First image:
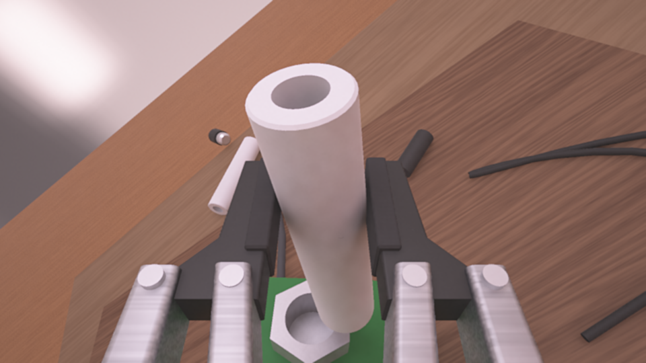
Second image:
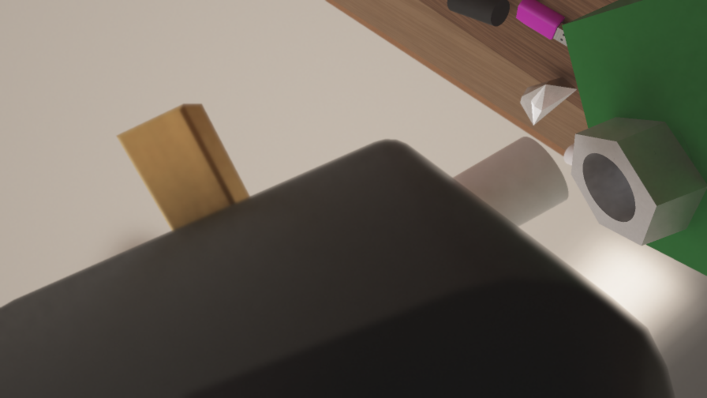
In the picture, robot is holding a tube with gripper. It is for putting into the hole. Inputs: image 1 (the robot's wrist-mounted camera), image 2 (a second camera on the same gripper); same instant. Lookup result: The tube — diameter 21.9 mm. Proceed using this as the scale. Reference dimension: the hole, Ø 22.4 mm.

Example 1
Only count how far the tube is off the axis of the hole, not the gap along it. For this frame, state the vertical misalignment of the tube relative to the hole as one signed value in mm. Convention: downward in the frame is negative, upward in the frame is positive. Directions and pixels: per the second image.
+12.0 mm

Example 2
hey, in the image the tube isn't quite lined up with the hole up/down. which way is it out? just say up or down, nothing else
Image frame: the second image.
up

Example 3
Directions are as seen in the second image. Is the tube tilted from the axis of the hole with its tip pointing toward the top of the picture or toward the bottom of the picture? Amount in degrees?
up, 8°

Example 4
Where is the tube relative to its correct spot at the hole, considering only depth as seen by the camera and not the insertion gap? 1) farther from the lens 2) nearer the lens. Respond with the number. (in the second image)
2

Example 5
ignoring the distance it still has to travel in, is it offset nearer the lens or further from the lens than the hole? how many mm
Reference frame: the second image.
nearer the lens, 7.2 mm

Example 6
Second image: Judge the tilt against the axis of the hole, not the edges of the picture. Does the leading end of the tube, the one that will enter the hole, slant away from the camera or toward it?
toward
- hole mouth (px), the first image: (311, 317)
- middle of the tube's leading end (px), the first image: (345, 304)
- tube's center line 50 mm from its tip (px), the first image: (329, 230)
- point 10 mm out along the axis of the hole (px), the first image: (310, 307)
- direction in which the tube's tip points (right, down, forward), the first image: [0.14, 0.68, 0.72]
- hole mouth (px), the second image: (606, 187)
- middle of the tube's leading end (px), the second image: (542, 169)
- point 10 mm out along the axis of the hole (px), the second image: (574, 200)
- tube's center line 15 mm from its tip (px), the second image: (496, 195)
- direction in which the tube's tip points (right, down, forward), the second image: [0.85, -0.51, -0.11]
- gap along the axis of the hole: 16.9 mm
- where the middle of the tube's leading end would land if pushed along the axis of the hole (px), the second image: (599, 145)
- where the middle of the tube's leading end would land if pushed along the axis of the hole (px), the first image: (343, 321)

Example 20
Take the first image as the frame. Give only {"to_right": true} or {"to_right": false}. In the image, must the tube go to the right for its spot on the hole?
{"to_right": false}

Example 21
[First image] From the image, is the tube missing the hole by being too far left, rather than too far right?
No
